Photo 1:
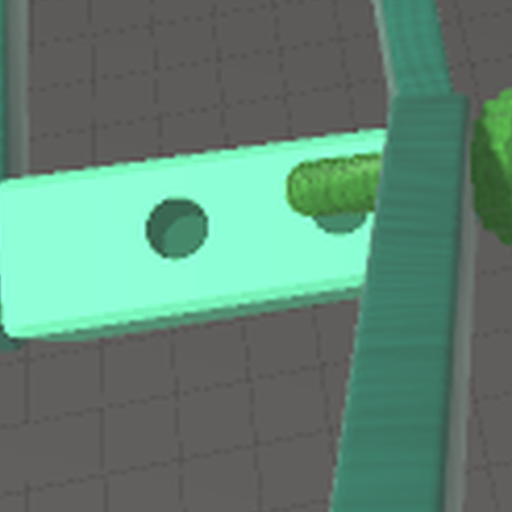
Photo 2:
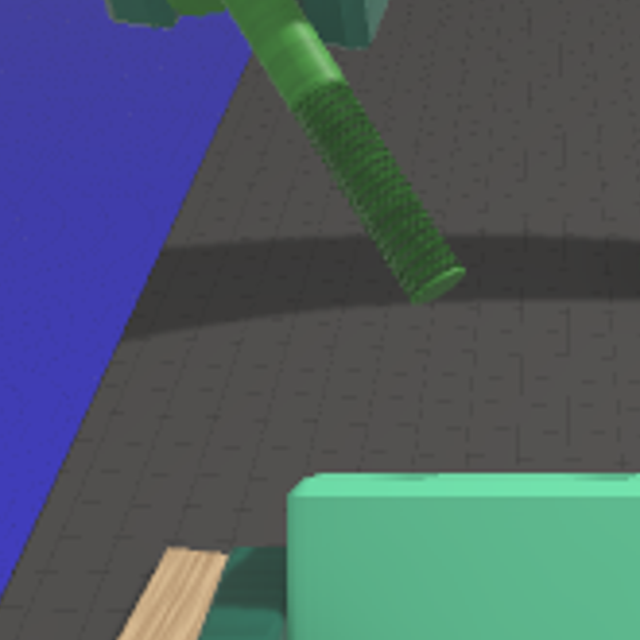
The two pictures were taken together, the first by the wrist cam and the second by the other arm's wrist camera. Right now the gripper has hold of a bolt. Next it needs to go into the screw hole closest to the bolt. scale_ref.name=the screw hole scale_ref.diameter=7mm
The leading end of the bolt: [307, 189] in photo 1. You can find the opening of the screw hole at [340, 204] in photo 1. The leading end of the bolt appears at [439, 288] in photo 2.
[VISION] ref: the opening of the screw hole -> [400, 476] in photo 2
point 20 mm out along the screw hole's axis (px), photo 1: [343, 187]
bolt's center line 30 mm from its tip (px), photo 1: [485, 171]
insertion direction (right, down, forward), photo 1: [-0.15, 0.24, 0.96]
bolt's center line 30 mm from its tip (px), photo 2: [270, 19]
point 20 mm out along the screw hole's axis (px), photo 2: [399, 258]
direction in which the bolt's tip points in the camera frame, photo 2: [0.53, 0.84, -0.09]
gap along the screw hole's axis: 17.2 mm
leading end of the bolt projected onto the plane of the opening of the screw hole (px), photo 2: [439, 476]
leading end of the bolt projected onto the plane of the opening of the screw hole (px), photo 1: [307, 203]
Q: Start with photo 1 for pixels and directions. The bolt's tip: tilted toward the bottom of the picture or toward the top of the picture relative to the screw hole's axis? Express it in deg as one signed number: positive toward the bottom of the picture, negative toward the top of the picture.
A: -1
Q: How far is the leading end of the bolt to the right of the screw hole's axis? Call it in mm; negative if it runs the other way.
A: -3.7
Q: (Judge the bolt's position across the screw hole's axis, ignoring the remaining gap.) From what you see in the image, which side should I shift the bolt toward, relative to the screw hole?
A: The right
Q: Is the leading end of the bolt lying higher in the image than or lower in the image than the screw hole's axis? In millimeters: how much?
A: 0.0 mm
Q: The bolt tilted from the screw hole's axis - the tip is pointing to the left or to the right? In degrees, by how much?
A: left, 33°
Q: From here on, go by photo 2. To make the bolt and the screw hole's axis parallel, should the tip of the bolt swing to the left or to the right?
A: left
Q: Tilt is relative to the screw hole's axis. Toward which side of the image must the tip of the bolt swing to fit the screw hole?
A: Left
